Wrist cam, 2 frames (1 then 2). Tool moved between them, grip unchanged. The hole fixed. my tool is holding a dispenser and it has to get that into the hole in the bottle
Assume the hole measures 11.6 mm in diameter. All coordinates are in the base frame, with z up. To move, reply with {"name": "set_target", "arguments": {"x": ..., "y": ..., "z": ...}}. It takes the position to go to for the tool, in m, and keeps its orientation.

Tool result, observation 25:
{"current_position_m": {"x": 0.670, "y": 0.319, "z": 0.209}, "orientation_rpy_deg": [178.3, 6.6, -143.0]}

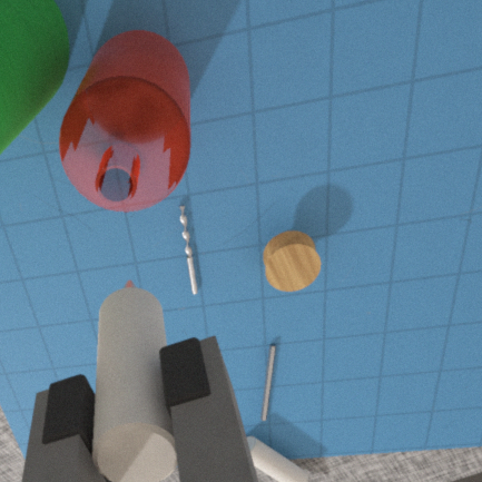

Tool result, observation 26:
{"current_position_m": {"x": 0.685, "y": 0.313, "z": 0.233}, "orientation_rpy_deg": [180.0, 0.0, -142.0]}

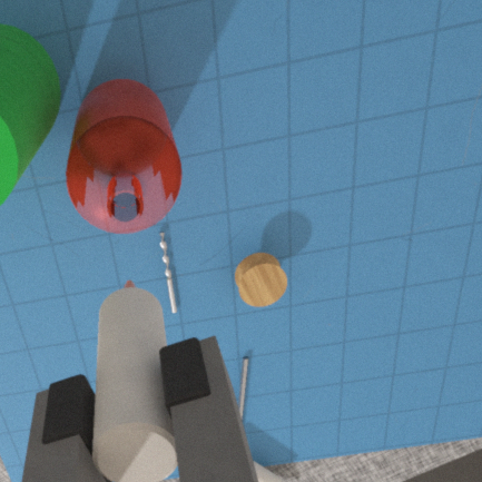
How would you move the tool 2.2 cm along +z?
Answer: {"name": "set_target", "arguments": {"x": 0.685, "y": 0.313, "z": 0.255}}
